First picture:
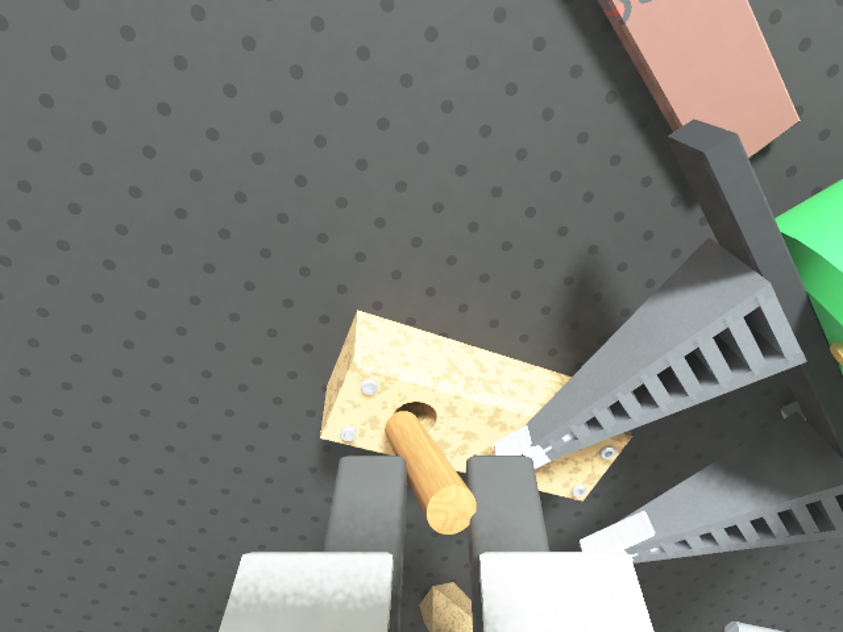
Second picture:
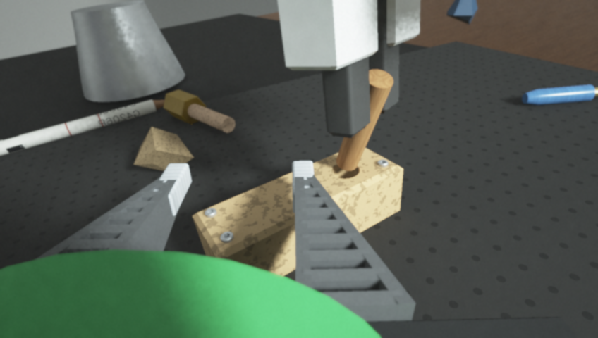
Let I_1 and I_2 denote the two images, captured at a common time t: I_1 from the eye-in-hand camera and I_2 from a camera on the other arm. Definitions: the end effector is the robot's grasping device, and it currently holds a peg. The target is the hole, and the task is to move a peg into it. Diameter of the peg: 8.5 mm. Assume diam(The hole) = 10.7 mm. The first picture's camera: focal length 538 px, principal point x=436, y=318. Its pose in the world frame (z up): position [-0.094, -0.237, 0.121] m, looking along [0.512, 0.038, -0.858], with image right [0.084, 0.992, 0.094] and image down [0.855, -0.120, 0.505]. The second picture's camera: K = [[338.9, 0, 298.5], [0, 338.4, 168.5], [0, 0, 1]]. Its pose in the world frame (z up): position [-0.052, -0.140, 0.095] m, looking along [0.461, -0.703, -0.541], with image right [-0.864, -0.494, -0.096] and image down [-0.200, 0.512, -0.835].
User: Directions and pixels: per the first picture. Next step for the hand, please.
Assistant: Swing the peg's back end 11 degrees left and 22 degrees to the far side, pivoting on its tip. Shift the peg 3 mm right. Then slide it straight in.
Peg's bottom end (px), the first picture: x=402, y=428
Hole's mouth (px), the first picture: x=414, y=420
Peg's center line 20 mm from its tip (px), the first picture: x=422, y=461
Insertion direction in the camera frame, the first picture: [-0.09, -0.50, 0.86]
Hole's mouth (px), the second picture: x=345, y=170
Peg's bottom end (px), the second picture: x=346, y=162
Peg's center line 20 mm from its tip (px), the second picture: x=360, y=127
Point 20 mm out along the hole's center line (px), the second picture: x=343, y=123
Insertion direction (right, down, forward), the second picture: [0.10, 0.84, 0.54]
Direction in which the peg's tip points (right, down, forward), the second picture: [-0.12, 0.59, 0.80]
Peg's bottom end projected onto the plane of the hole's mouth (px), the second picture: x=347, y=166
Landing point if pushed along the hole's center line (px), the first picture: x=402, y=423
